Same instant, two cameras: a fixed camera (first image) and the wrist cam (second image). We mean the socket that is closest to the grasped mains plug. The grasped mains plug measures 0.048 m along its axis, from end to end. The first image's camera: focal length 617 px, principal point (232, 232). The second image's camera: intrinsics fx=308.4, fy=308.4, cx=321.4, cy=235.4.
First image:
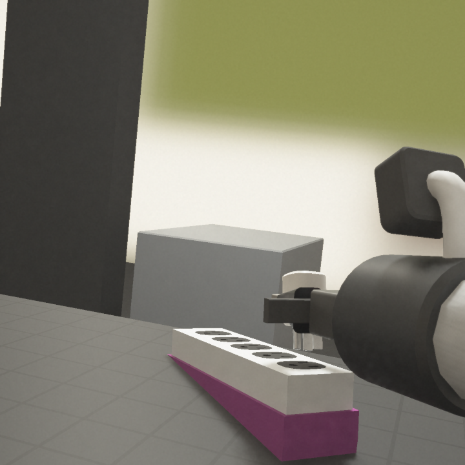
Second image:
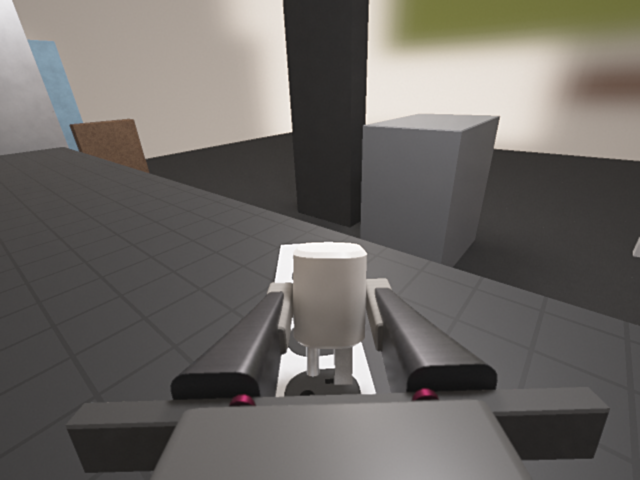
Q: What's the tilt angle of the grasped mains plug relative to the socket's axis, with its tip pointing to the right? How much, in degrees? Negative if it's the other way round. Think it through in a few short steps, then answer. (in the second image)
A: Tip at (328, 374)
30 mm back along its center line: (329, 296)
If it were straight, that would be at (325, 304)
The difference has a component of 4.3 px to the right
At about 2.82 px/mm, that's 4.3 / 2.82 = 1.5 mm
Its tail end leans asin(1.5 / 30) = 3° that way, so its tip points to the left
Answer: -3
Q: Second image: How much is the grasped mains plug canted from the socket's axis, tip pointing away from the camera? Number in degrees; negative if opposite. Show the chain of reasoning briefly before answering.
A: Tip at (328, 374)
30 mm back along its center line: (329, 296)
If it were straight, that would be at (325, 304)
The difference has a component of 9.8 px further from the camera
At about 1.48 px/mm, that's 9.8 / 1.48 = 6.6 mm
Its tail end leans asin(6.6 / 30) = 13° that way, so its tip points nearer to the camera
Answer: -13
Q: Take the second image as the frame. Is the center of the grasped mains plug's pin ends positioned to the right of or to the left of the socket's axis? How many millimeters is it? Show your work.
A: Tip at (328, 374), socket at (322, 394)
Gap along the axis ≈ 9.3 mm
Pushed straight in, it lands at (329, 393)
Its miss has a component of 7.0 px to the right
Scale that way ≈ 2.6 px/mm
Offset = 7.0 / 2.6 = 2.7 mm
Answer: Right, 2.7 mm
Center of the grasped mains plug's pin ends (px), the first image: (305, 349)
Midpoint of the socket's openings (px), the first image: (301, 364)
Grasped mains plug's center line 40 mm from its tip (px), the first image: (304, 286)
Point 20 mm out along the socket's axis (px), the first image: (302, 332)
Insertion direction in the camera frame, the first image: [-0.05, 1.00, -0.03]
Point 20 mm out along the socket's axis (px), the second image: (320, 351)
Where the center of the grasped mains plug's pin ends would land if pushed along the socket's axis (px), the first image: (304, 364)
